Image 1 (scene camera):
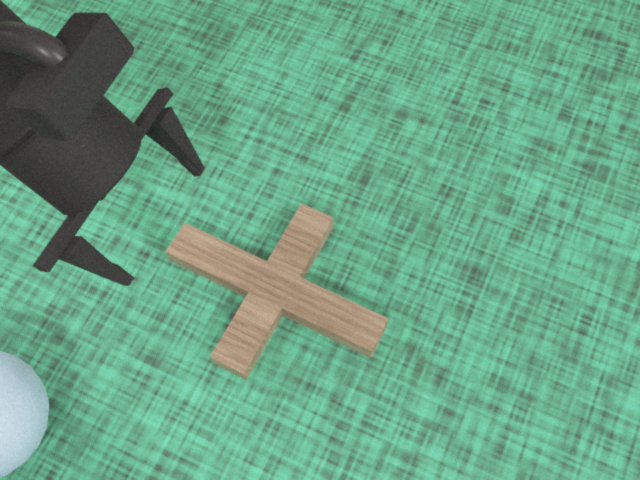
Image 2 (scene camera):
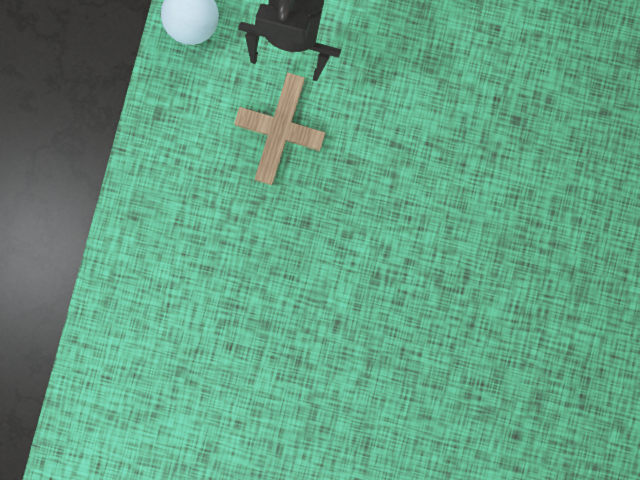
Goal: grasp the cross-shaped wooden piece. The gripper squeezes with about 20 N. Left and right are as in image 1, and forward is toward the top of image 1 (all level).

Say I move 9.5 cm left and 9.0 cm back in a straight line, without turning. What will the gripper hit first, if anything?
The ball
